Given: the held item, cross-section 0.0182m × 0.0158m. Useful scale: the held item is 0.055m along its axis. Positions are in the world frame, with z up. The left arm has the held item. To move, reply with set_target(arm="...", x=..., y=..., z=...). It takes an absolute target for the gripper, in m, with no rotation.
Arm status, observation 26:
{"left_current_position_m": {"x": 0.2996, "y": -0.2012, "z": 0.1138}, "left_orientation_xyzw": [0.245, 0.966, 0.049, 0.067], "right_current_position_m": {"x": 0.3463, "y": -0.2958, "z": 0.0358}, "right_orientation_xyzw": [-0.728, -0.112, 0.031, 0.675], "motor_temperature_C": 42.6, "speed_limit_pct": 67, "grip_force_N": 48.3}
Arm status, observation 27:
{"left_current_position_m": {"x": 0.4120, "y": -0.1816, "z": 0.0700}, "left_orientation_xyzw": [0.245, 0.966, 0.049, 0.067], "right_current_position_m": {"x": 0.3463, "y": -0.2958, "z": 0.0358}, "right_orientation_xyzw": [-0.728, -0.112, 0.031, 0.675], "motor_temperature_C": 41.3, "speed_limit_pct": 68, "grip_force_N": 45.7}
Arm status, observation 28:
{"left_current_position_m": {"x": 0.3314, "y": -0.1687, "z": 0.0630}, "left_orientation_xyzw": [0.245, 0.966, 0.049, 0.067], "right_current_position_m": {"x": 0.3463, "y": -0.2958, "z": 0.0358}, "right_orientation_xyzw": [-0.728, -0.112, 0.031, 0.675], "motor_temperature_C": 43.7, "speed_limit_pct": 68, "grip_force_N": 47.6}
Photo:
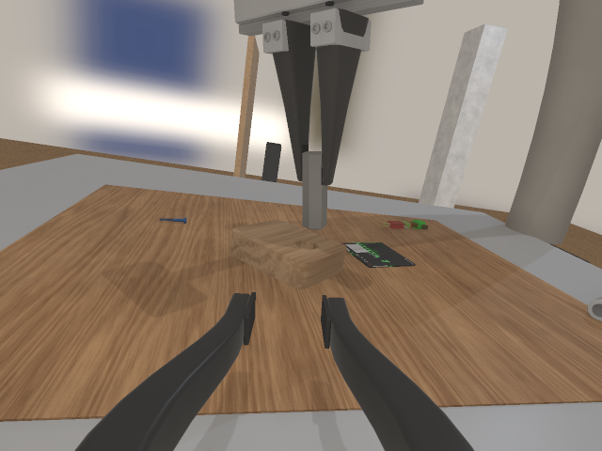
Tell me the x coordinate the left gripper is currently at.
0.3314
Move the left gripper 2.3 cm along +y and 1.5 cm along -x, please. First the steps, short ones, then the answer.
Now at {"x": 0.3314, "y": -0.1687, "z": 0.0630}
Move by {"x": -0.0150, "y": 0.0230, "z": 0.0000}
x: 0.3314 - 0.0150 = 0.3164
y: -0.1687 + 0.0230 = -0.1457
z: 0.0630 + 0.0000 = 0.0630
=> set_target(arm="left", x=0.3164, y=-0.1457, z=0.0630)
